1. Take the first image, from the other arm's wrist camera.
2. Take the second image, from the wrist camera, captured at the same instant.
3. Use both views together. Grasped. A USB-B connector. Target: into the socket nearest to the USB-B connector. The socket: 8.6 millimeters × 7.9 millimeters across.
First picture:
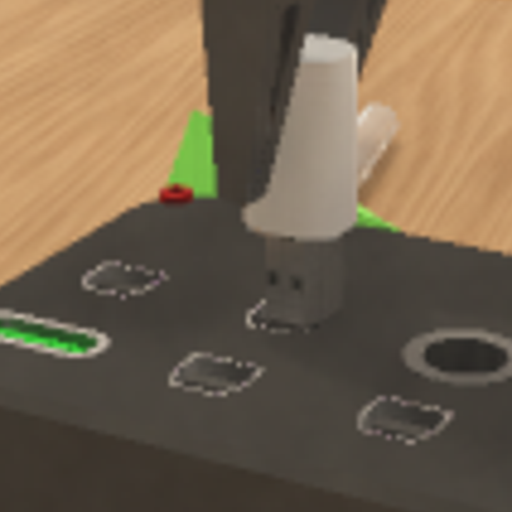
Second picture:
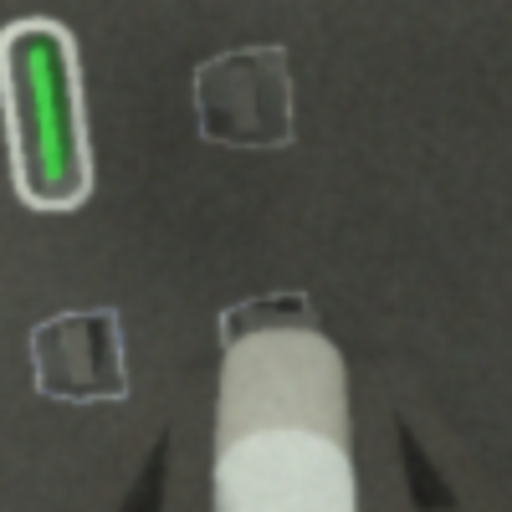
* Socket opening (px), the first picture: (286, 316)
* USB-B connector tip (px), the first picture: (299, 312)
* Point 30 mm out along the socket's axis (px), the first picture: (289, 87)
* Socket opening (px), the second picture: (267, 340)
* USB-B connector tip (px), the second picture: (283, 350)
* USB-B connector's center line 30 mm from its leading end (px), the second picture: (284, 481)
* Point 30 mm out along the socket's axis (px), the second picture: (268, 473)
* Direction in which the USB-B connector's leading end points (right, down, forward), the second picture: [-0.03, -0.32, 0.95]
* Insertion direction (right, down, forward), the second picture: [-0.04, -0.33, 0.94]
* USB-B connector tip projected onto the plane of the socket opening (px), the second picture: (283, 349)
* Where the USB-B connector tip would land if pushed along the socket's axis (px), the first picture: (299, 314)
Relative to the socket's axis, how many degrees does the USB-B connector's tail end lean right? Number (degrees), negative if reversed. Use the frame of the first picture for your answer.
-1
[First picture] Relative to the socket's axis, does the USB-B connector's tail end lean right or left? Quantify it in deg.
Left, 1°
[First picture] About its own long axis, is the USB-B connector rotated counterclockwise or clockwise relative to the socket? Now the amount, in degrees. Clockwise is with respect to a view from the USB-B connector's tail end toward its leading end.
Clockwise, 3°
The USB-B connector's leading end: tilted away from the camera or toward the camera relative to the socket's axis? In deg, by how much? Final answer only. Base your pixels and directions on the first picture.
0°
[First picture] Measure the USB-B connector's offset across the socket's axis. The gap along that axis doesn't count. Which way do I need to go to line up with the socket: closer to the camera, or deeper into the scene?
Closer to the camera.
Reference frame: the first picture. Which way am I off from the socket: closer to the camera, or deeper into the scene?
Deeper into the scene.
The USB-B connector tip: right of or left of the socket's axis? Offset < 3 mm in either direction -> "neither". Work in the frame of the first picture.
neither
